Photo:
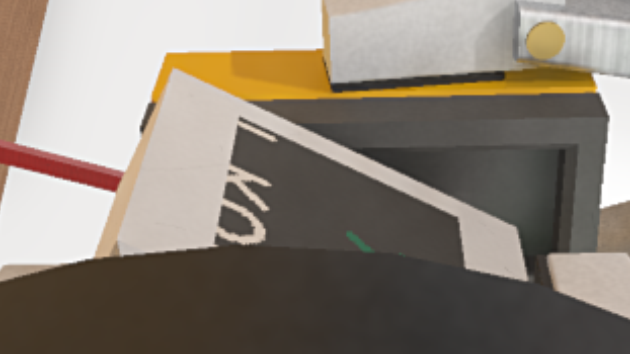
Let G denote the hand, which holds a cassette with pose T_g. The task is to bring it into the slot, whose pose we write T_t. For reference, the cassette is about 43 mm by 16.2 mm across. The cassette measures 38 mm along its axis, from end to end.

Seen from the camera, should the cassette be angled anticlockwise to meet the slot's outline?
Yes
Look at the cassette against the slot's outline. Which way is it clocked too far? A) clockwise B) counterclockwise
A
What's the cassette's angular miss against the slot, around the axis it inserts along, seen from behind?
29 degrees clockwise
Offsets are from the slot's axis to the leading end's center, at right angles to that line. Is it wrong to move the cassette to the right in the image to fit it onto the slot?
No
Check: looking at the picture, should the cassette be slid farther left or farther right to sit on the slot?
Farther right
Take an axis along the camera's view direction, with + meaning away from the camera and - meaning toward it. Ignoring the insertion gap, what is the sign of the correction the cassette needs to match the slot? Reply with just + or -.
+
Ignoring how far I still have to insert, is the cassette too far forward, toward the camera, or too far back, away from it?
It's too far forward.
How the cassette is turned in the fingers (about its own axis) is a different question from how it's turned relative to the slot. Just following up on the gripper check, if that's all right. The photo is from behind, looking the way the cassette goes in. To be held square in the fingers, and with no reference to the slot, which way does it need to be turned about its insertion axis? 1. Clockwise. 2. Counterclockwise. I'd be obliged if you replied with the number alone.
2
